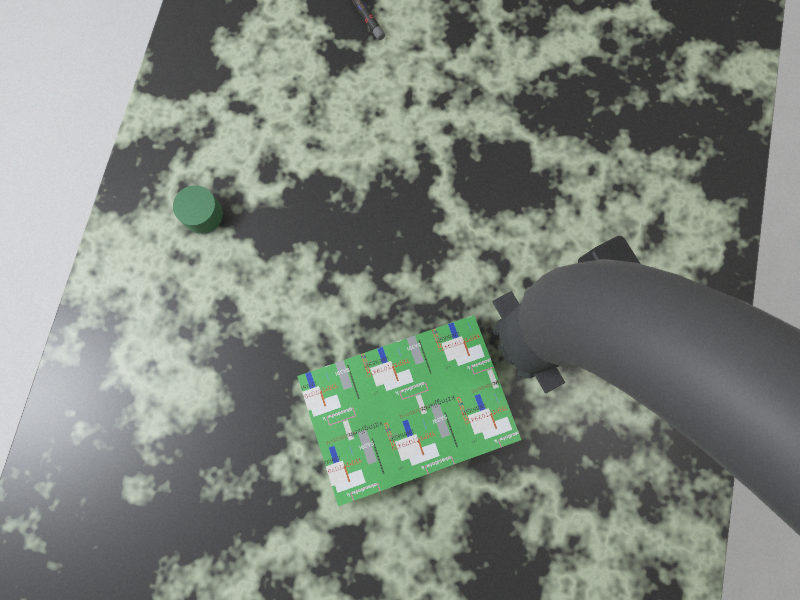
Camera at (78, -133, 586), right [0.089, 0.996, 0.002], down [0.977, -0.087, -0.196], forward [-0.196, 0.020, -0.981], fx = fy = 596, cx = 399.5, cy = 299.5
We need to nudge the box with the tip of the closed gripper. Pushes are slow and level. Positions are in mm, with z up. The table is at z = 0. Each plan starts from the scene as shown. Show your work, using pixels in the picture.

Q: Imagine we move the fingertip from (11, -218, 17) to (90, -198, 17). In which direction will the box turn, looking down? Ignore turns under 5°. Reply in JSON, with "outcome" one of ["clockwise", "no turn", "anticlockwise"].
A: Center of mass: (408, 407)
Path: (303, 355) to (329, 439)
Looking along the push, its line passes 78 mm right of the center of mass.
Pushing on the right turns it counterclockwise.
Answer: {"outcome": "anticlockwise"}

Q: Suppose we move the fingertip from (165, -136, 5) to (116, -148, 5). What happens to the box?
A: Center of mass: (408, 407)
Path: (403, 514) to (385, 461)
Looking along the push, its line passes 36 mm left of the center of mass.
Pushing on the left turns it clockwise.
Answer: It slides, and turns clockwise by about 10° (seen from above).

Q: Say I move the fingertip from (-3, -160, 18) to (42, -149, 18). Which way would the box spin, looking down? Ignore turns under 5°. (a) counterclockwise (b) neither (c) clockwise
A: Center of mass: (408, 407)
Path: (362, 336) to (378, 381)
Looking along the push, its line passes 19 mm right of the center of mass.
Pushing on the right turns it counterclockwise.
Answer: a
